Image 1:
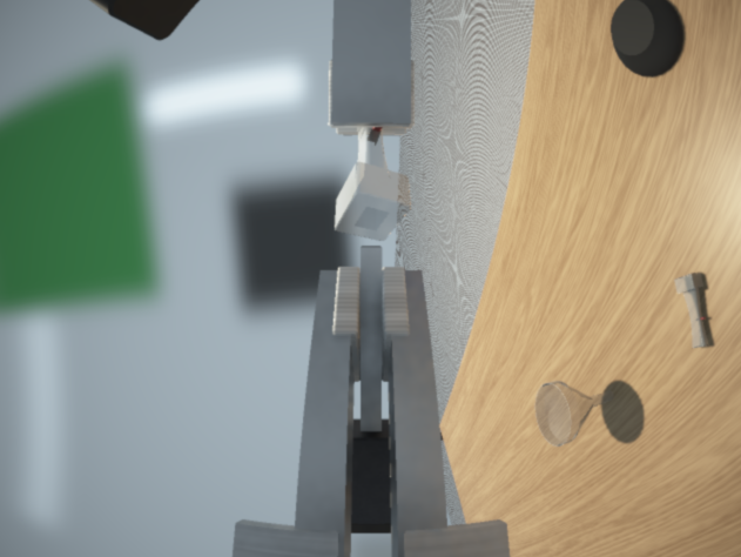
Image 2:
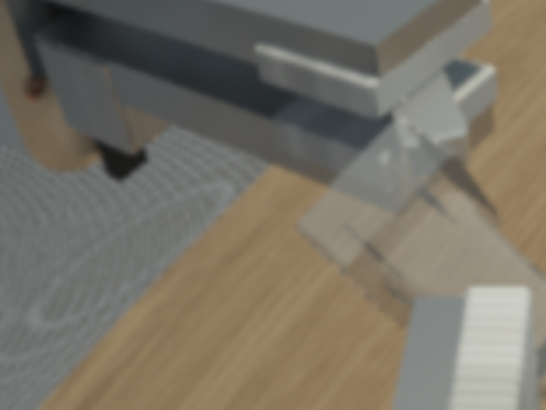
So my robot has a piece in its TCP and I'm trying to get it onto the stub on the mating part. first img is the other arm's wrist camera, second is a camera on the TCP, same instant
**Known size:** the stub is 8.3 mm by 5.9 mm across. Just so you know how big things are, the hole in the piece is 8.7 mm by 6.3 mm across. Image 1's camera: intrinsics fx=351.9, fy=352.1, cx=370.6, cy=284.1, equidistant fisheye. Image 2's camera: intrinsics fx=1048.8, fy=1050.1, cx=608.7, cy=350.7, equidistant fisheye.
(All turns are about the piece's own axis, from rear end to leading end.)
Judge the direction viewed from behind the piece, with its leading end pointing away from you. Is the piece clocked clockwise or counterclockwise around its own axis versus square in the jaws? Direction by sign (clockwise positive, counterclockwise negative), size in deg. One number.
-24

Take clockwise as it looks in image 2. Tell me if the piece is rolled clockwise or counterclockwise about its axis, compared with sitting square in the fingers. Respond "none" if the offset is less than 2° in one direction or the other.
Counterclockwise

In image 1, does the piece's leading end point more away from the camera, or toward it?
Toward

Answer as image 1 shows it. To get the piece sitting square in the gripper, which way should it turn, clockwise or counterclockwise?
Counterclockwise
